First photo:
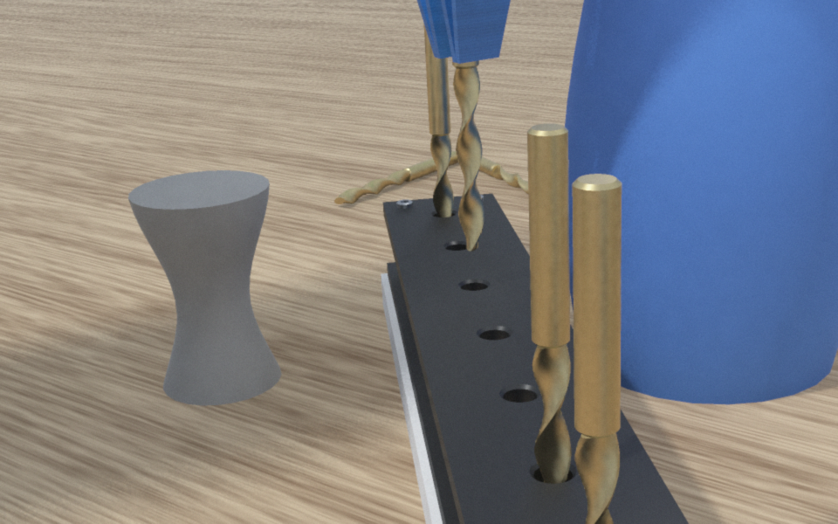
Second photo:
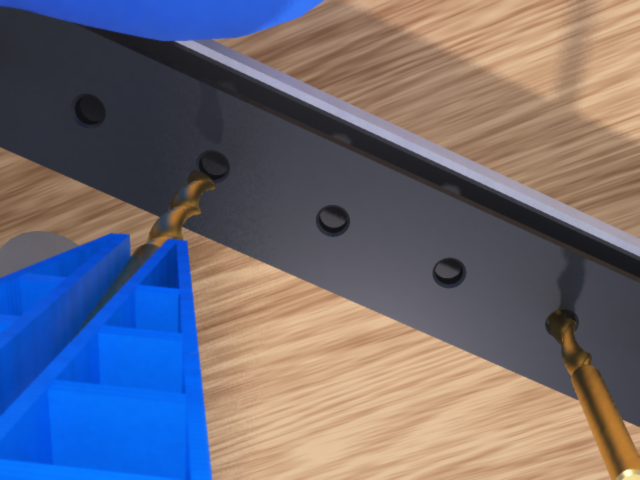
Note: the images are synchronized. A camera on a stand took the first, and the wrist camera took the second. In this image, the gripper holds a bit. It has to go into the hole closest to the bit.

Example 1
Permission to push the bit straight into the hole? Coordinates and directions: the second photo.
Yes. It's lined up and straight, so push it straight in.
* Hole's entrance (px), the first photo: x=474, y=284
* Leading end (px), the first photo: x=472, y=246
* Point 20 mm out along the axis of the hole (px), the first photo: x=470, y=195
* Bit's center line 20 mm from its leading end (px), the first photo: x=469, y=155
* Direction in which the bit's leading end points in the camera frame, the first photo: [0.05, 0.94, 0.33]
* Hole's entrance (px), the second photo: x=212, y=167
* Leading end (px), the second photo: x=203, y=180
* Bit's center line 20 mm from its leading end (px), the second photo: x=179, y=216
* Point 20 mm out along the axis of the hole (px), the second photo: x=191, y=199
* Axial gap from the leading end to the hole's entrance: 8.6 mm
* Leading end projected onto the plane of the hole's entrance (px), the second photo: x=211, y=166
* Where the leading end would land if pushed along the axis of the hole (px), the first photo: x=474, y=284
